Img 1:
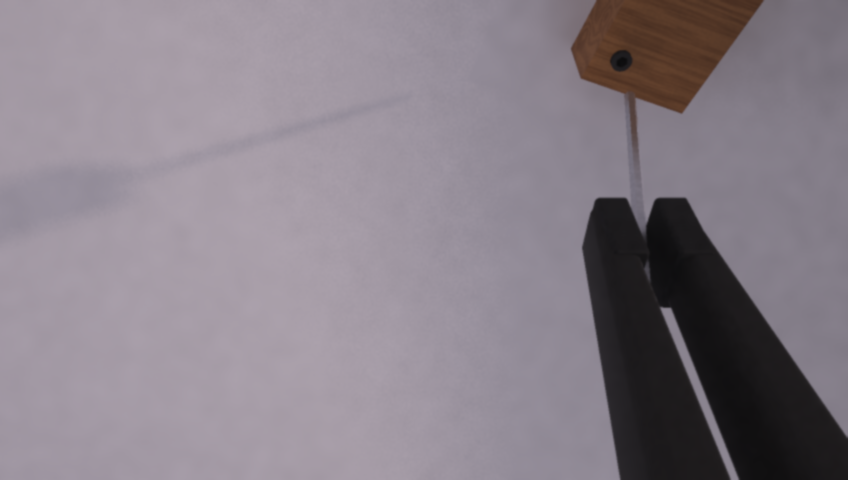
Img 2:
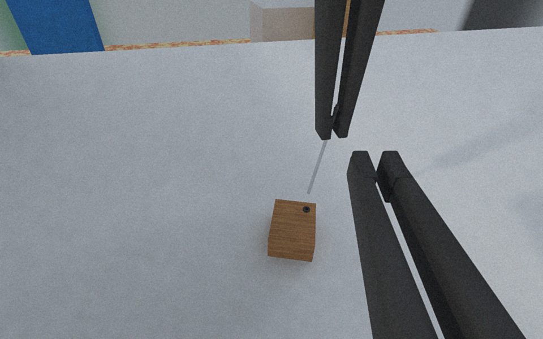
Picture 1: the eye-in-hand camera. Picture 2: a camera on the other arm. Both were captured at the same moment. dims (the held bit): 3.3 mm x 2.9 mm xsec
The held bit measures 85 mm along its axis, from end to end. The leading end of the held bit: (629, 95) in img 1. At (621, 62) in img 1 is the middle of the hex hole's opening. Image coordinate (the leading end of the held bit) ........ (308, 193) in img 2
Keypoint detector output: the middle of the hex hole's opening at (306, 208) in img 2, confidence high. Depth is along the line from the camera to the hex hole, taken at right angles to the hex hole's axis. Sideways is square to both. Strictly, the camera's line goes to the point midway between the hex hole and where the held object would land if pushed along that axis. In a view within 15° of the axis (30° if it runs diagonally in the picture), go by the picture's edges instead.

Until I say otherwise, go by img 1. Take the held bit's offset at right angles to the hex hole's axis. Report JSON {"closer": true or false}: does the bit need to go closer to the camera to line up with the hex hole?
{"closer": true}
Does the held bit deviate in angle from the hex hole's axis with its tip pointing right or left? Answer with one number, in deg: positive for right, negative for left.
9
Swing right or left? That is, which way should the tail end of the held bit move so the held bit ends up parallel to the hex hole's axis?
Right
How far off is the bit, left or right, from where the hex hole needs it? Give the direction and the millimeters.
1.9 mm left
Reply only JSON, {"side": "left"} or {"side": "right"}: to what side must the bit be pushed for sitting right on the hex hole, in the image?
{"side": "right"}
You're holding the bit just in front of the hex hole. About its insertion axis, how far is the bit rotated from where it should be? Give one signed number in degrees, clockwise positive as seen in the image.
-19°
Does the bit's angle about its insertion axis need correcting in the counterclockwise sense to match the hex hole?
No.
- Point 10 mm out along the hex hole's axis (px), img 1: (628, 76)
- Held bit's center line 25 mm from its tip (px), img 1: (633, 141)
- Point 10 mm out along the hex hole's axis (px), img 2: (307, 200)
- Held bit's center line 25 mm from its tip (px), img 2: (315, 170)
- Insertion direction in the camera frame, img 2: [-0.02, 0.79, 0.62]
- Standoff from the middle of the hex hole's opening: 17.3 mm
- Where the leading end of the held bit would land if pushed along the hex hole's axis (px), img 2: (306, 206)
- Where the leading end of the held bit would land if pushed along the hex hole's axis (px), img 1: (618, 69)
